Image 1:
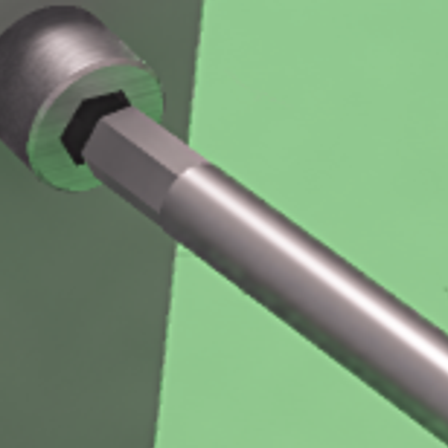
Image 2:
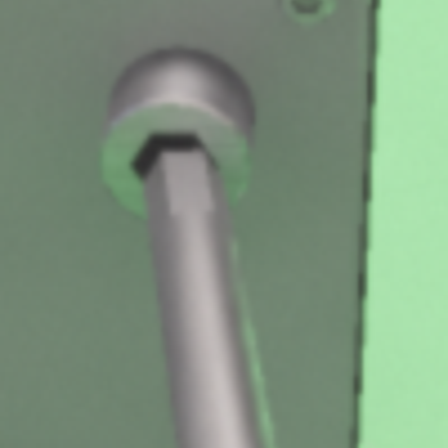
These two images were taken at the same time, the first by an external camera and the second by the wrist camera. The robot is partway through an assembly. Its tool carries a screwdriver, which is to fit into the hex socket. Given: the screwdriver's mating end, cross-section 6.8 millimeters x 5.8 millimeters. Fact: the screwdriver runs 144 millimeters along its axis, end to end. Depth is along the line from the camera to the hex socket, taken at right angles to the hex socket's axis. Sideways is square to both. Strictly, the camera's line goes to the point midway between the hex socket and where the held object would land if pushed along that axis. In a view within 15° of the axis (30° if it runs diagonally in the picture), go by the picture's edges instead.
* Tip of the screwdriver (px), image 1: (110, 138)
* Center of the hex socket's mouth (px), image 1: (99, 128)
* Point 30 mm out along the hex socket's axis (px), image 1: (308, 333)
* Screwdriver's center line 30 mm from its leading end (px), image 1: (368, 330)
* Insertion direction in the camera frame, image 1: [-0.40, -0.48, 0.78]
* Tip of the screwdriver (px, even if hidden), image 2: (182, 179)
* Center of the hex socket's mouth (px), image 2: (174, 165)
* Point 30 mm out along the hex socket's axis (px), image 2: (142, 379)
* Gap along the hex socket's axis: 0.6 mm
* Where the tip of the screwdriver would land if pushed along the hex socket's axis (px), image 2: (183, 175)
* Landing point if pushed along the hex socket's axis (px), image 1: (106, 135)
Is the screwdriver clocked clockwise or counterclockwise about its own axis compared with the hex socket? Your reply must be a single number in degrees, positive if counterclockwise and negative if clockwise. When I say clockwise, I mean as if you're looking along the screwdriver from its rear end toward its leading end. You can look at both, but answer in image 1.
1
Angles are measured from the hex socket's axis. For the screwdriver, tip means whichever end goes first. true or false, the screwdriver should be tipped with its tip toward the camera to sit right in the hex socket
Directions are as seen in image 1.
false
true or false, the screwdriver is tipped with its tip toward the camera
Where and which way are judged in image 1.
true
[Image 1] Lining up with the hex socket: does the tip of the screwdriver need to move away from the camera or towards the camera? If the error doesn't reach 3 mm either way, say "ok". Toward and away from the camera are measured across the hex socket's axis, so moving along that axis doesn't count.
ok
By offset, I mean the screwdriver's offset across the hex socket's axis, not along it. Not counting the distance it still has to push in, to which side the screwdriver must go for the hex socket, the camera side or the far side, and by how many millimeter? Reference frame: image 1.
To the camera side, 1.2 mm.
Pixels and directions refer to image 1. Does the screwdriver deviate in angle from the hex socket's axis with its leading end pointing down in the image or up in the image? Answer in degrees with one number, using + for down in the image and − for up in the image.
6
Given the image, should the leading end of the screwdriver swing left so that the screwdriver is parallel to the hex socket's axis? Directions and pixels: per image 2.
No
